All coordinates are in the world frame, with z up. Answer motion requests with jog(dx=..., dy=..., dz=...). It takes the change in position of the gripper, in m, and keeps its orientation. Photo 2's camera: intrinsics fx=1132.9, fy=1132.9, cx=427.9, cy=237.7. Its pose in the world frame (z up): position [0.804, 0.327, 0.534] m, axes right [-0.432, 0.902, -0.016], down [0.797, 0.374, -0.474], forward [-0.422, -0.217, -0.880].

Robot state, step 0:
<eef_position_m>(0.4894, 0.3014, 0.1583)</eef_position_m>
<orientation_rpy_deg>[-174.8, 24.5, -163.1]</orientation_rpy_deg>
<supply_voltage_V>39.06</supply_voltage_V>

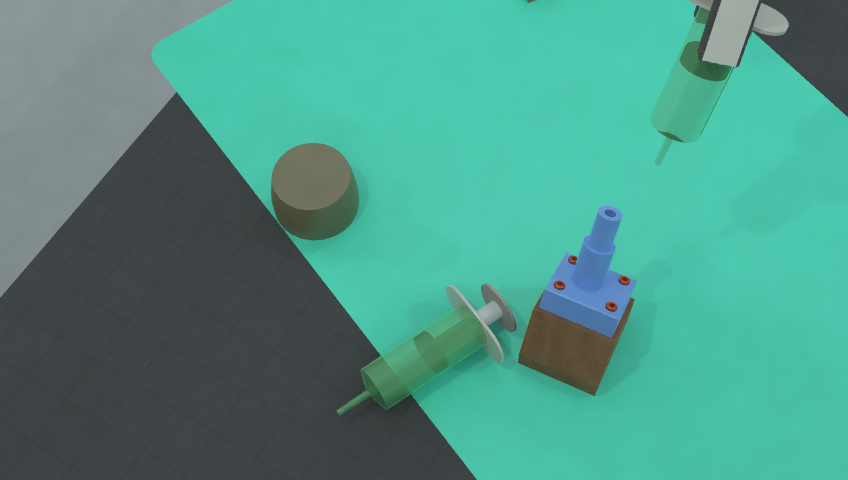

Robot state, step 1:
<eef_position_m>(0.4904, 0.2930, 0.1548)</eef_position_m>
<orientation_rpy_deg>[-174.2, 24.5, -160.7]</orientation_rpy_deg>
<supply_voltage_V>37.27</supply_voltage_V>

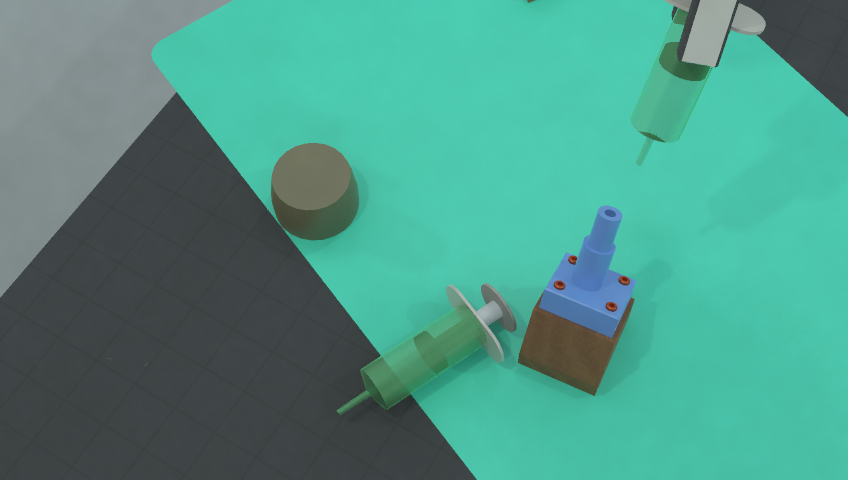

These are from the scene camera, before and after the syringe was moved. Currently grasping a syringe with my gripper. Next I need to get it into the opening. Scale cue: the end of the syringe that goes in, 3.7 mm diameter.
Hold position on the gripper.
jog(dx=0.0000, dy=0.0000, dz=0.0000)
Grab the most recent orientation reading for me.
[-174.2, 24.5, -160.7]
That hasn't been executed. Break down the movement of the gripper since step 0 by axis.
(0.0010, -0.0084, -0.0035)
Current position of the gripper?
(0.4904, 0.2930, 0.1548)
